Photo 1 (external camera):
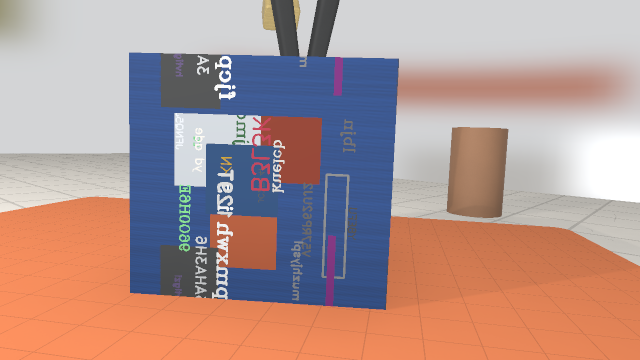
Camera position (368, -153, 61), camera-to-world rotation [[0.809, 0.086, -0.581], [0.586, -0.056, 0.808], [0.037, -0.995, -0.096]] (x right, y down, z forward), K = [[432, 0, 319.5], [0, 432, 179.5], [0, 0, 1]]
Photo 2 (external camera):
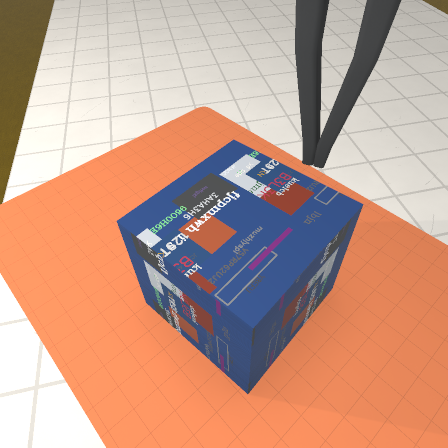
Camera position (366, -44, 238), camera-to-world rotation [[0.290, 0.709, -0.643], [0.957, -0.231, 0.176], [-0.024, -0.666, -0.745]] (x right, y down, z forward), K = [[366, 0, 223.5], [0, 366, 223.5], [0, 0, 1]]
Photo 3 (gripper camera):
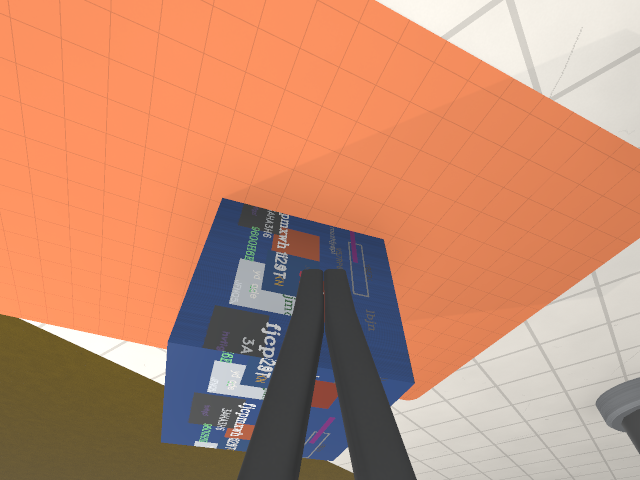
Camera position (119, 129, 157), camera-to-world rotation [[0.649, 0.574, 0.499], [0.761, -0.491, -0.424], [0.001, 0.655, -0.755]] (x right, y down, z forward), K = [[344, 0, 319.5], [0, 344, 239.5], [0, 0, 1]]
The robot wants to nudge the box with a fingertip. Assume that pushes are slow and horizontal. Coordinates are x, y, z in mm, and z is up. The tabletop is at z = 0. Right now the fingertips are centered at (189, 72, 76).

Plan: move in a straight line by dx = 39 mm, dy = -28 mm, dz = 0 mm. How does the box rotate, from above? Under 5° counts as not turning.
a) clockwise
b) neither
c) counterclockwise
a

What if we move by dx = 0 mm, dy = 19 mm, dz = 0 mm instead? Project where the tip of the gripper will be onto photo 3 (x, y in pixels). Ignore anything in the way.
(369, 257)

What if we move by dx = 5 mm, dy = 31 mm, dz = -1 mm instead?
(409, 246)

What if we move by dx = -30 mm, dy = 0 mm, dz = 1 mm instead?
(261, 236)

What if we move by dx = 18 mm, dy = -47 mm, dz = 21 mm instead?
(259, 401)

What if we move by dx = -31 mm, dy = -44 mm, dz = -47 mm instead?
(206, 213)

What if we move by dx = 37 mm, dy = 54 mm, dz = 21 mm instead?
(547, 320)

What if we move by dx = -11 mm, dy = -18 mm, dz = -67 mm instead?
(280, 188)
